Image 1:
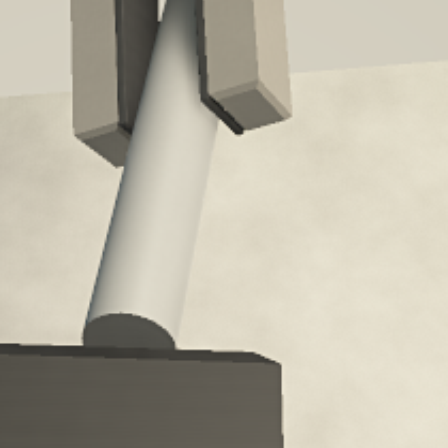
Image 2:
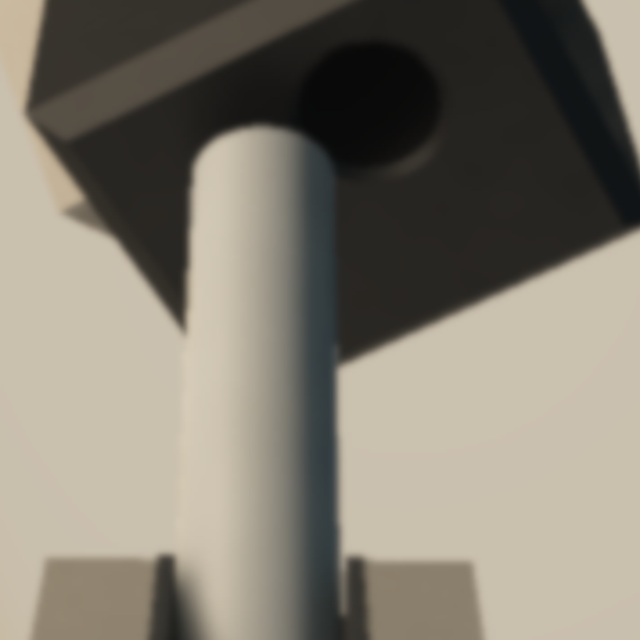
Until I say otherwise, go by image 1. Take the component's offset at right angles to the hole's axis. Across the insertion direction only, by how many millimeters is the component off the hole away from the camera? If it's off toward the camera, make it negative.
-1.4 mm

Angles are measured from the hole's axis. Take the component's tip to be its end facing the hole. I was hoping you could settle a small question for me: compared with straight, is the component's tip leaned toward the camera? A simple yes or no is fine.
Yes

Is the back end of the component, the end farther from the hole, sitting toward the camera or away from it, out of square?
Away from it

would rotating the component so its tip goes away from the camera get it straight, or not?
yes

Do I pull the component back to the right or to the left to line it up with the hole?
left

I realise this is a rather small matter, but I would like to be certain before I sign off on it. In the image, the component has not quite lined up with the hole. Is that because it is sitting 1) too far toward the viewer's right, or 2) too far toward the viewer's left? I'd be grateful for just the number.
1

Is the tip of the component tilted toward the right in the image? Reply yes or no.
no

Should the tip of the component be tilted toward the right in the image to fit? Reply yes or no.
yes
